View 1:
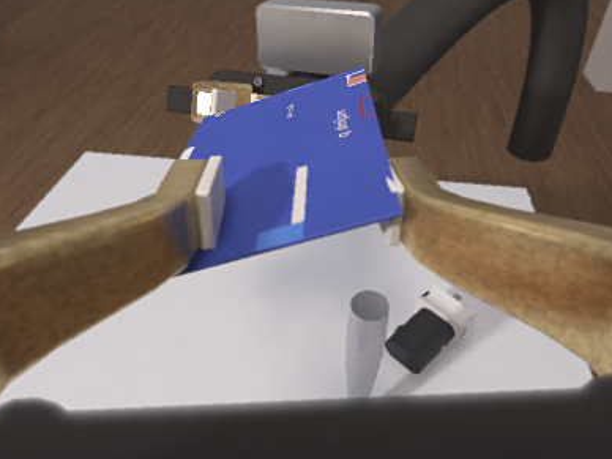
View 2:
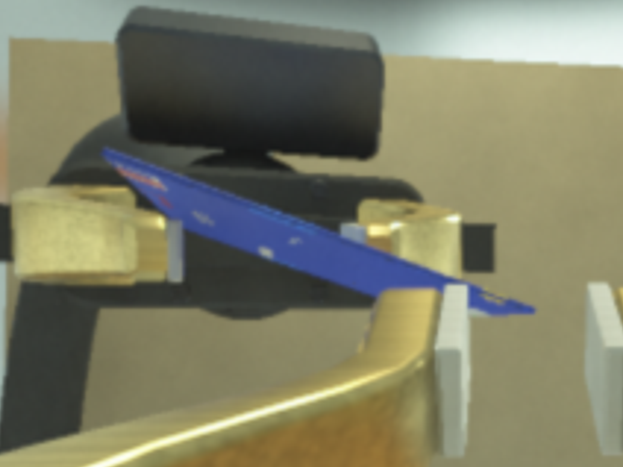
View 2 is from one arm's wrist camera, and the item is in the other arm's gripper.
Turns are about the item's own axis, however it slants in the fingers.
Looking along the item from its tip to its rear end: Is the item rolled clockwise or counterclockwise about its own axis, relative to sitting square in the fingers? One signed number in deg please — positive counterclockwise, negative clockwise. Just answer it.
-19.5
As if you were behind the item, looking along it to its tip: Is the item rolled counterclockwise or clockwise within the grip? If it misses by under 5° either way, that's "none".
counterclockwise
